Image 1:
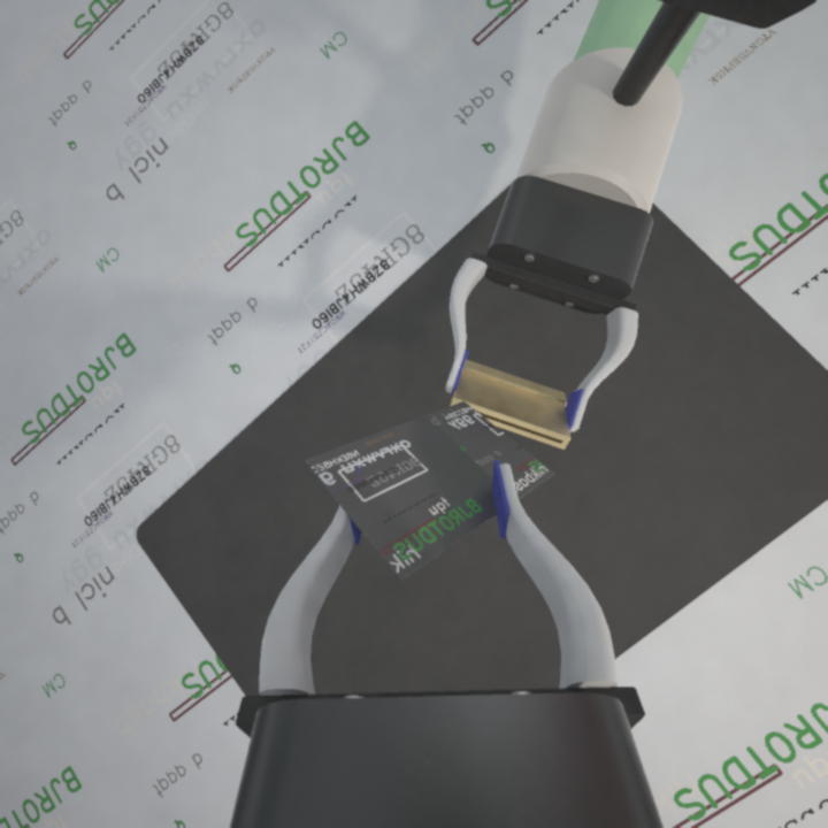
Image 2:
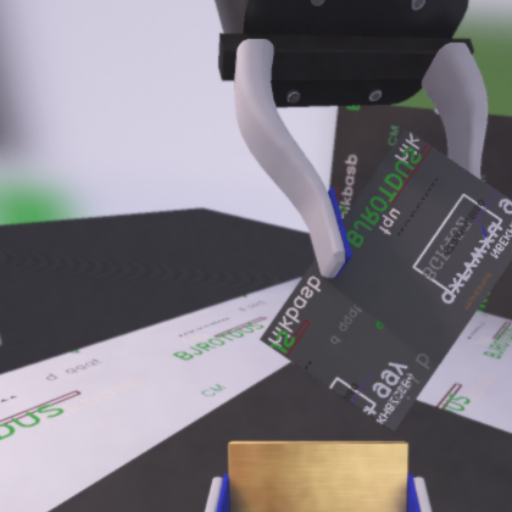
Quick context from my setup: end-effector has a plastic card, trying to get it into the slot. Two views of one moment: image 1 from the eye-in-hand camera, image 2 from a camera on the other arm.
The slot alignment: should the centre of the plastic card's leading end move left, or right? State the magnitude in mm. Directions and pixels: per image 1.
1.0 mm right
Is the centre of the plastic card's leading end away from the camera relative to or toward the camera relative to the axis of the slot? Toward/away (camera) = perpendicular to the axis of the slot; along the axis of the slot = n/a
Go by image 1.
Toward
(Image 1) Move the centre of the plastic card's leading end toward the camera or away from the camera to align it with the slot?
Away
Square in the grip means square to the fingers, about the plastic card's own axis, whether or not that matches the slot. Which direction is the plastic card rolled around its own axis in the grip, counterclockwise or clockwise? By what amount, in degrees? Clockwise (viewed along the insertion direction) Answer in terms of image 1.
24° clockwise
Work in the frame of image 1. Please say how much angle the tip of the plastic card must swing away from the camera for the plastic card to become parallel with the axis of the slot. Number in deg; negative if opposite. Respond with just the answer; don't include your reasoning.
-9
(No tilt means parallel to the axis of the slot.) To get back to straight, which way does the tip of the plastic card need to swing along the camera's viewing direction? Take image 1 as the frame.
Toward the camera
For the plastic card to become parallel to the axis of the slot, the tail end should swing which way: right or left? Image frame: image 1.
Right
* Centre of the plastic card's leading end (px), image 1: [506, 435]
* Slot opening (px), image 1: [508, 423]
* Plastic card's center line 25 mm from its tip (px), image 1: [470, 452]
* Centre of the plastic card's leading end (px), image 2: [326, 385]
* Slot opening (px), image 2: [318, 441]
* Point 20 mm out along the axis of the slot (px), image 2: [318, 383]
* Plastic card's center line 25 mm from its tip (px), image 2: [369, 324]
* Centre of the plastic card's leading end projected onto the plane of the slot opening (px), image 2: [326, 443]
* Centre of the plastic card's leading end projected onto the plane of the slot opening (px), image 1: [507, 414]
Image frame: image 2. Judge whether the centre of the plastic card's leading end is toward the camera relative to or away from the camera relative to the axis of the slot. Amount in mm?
4.8 mm toward
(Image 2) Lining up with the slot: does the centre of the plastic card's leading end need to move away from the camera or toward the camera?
Away
